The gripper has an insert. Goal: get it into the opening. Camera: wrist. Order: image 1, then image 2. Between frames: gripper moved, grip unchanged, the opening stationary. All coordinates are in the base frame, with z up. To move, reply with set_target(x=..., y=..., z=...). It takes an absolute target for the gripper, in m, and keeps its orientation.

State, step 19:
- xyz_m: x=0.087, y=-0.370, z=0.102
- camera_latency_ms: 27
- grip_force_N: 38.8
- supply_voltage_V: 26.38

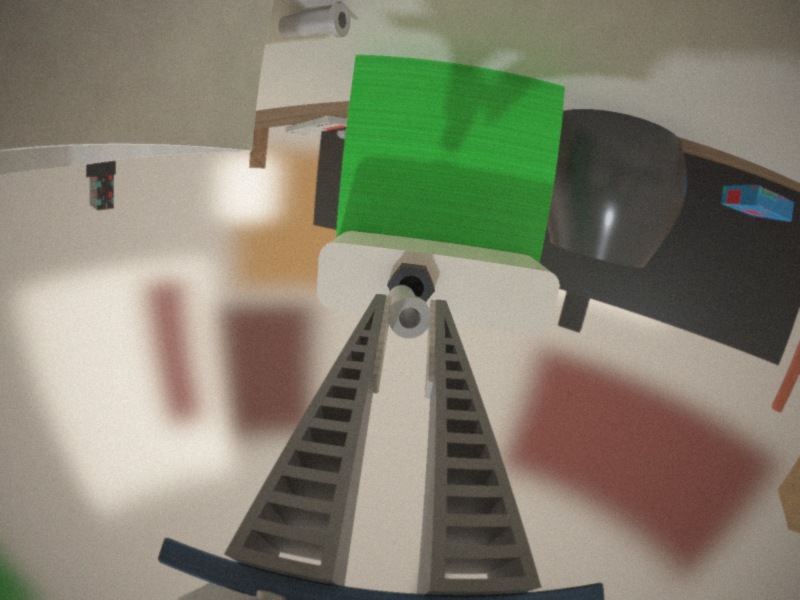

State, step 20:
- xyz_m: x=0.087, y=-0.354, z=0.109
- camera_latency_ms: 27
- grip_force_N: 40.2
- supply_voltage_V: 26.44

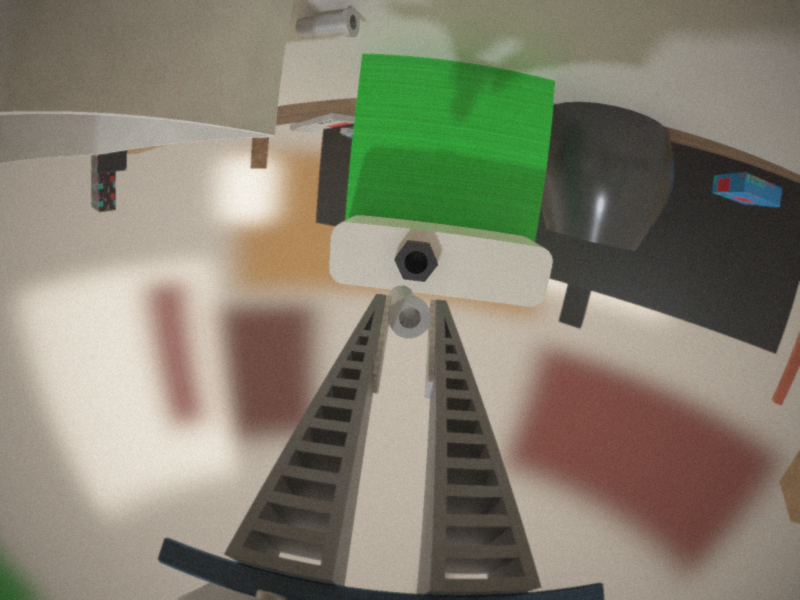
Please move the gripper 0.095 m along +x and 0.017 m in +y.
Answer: set_target(x=0.182, y=-0.337, z=0.109)
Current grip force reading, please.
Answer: 40.2 N
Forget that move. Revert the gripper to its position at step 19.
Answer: set_target(x=0.087, y=-0.370, z=0.102)
